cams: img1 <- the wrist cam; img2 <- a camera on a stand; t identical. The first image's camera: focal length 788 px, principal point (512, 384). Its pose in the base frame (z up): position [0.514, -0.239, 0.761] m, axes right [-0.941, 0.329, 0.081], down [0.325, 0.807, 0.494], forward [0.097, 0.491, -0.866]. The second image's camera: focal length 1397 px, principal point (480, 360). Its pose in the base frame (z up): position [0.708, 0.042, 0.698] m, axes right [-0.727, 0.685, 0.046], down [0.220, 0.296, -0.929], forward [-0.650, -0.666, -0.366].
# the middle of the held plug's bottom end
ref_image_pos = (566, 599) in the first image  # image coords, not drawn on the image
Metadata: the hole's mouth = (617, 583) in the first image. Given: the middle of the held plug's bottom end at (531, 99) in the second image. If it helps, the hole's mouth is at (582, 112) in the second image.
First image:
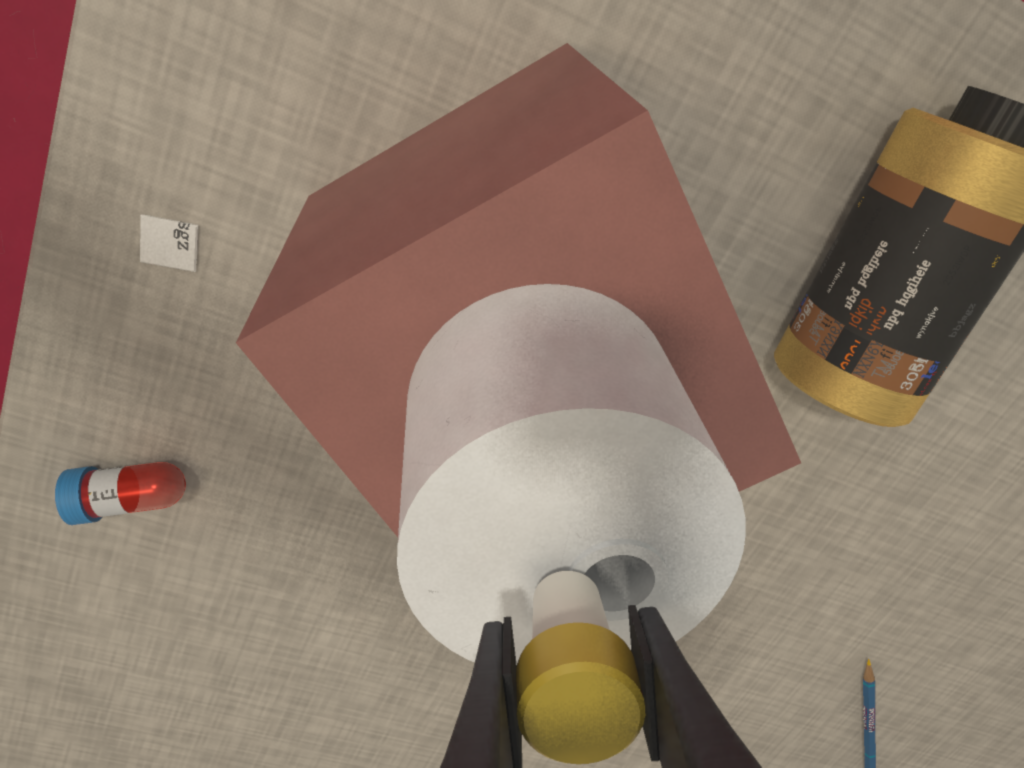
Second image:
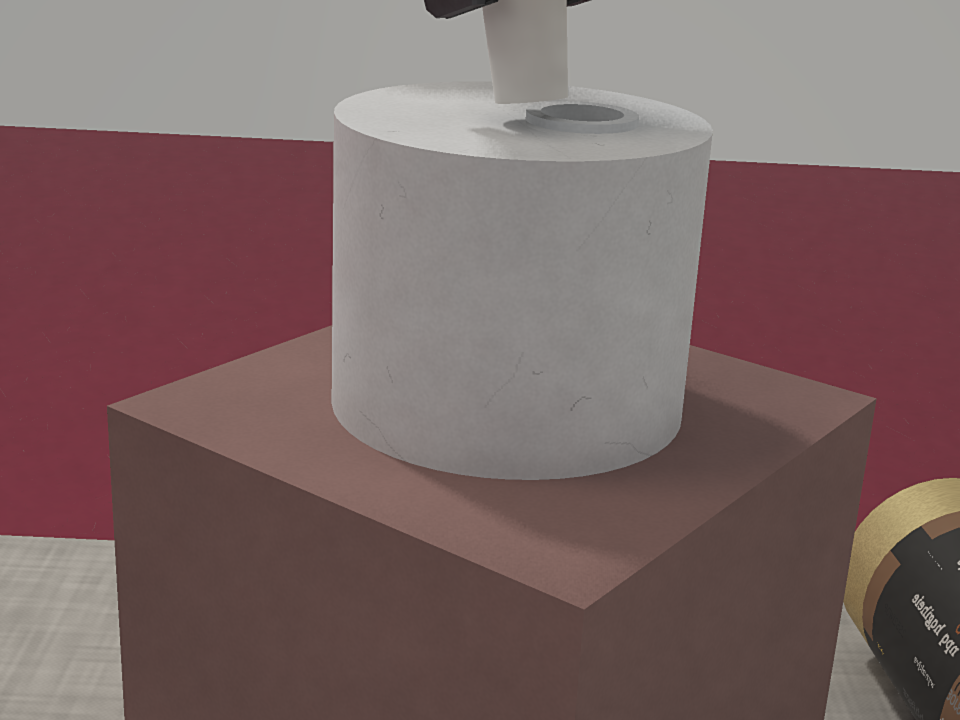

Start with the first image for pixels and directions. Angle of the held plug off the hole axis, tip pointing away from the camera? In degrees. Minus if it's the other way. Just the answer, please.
10.4
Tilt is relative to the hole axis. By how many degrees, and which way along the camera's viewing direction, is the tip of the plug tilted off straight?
10.4° away from the camera
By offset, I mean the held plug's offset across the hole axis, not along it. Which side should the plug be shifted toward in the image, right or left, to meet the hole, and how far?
Right, 10.4 mm
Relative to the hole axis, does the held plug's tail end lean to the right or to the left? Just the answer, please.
left
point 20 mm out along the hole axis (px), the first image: (640, 665)
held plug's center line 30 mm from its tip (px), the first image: (581, 713)
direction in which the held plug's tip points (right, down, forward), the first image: [-0.01, -0.34, 0.94]
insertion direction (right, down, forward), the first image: [-0.08, -0.49, 0.87]
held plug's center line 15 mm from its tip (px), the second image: (525, 11)
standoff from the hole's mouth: 2.7 mm
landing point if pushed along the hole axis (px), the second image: (530, 115)
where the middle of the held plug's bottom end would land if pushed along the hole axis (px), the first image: (564, 589)
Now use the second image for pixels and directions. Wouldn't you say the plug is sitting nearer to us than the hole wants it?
Yes
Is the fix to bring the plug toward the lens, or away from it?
Away from the lens, 5.4 mm.
